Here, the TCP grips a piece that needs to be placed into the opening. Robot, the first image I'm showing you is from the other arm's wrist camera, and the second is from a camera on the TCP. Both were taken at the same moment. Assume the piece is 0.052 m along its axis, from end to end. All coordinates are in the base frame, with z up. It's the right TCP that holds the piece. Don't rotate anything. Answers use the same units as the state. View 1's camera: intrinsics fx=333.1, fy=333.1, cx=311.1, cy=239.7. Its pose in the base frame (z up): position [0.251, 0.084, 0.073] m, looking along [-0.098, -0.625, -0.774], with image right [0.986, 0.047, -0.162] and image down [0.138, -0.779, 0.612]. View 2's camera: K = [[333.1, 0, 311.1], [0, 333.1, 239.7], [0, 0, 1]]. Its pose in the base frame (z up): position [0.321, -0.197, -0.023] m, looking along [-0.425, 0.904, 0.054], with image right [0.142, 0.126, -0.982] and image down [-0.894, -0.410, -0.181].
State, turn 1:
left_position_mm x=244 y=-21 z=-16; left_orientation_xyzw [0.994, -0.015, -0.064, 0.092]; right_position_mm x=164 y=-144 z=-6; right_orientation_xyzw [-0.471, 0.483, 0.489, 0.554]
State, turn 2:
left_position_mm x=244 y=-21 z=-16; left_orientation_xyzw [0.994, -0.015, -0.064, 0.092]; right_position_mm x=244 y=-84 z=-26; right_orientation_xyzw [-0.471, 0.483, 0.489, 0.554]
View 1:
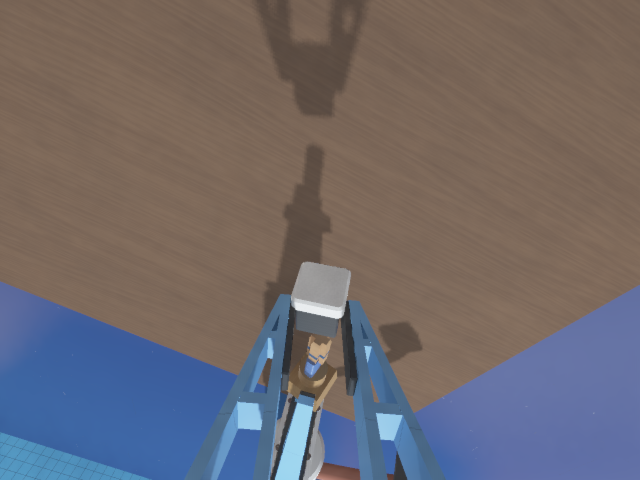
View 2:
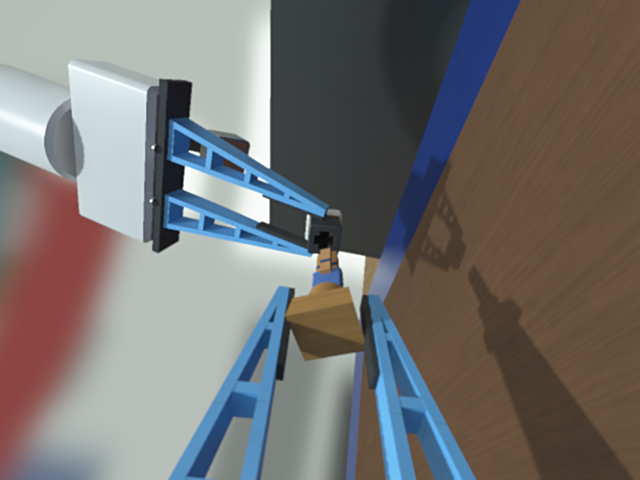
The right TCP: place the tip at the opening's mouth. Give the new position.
x=242 y=-64 z=-23
